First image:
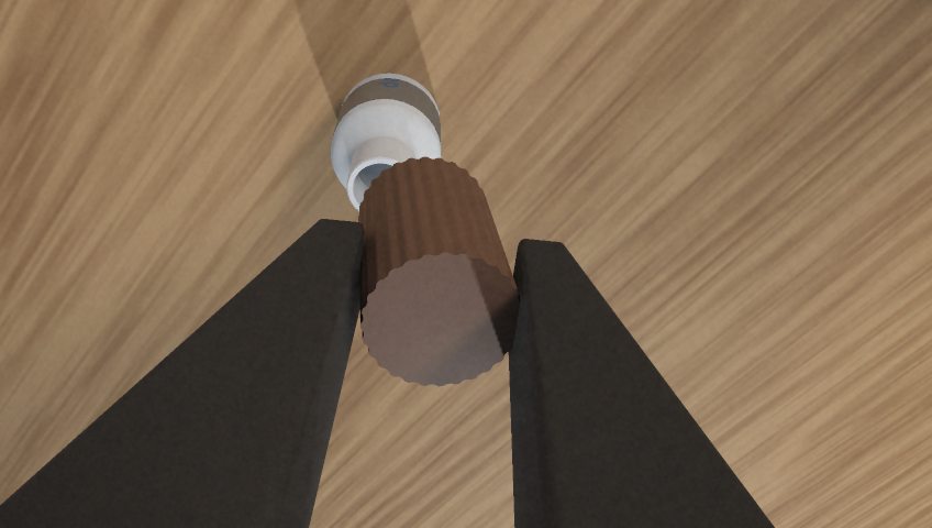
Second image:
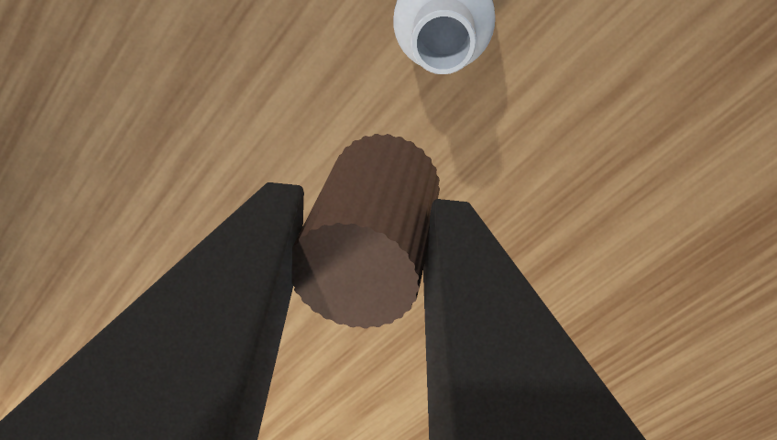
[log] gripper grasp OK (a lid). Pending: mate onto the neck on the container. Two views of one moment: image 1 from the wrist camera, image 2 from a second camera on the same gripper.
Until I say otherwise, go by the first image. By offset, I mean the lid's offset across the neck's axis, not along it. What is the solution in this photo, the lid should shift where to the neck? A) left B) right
A

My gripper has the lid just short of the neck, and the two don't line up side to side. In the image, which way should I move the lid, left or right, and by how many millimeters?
Left, 8.0 mm

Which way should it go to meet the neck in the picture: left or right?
Left

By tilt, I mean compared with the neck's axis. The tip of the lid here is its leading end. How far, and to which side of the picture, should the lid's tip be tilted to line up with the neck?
5° to the right

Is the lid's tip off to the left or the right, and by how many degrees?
The left, 5°

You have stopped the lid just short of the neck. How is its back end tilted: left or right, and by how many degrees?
Right, 5°

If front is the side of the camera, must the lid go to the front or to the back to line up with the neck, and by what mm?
To the back, 15.7 mm.

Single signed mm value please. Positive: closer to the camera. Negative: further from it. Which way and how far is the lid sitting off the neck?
15.7

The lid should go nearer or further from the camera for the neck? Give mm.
Further, 15.7 mm.

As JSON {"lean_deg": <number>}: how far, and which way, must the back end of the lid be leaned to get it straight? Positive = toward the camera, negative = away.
{"lean_deg": -2}
